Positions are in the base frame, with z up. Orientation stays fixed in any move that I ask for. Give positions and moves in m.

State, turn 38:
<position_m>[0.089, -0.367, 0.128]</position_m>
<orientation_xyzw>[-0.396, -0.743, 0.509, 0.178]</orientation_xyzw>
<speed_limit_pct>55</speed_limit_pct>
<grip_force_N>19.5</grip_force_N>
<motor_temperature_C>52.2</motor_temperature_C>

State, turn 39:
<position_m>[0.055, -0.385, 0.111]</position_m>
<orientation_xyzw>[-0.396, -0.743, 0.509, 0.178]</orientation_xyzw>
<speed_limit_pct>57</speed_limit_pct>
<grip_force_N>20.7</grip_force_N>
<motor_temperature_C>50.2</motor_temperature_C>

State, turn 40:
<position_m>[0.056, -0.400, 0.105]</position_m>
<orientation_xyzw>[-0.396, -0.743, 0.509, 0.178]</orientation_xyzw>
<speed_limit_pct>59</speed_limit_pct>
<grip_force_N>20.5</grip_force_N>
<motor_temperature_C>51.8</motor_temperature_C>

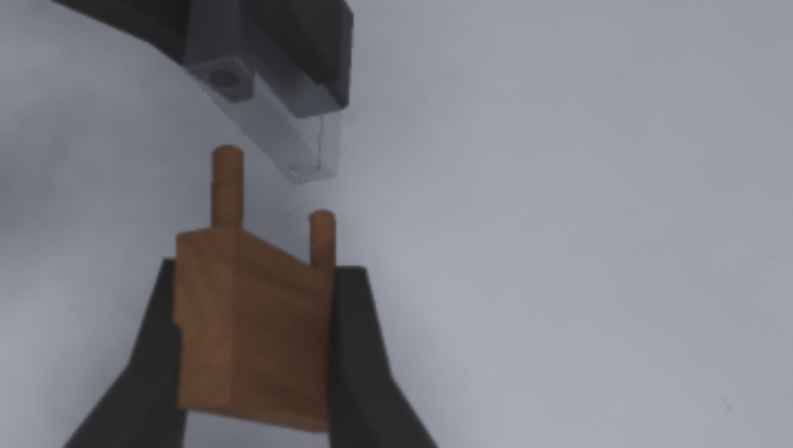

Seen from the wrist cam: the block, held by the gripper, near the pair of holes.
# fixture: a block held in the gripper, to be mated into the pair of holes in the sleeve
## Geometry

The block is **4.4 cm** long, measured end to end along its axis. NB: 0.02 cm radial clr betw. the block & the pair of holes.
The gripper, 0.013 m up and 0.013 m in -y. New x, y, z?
[0.056, -0.413, 0.118]
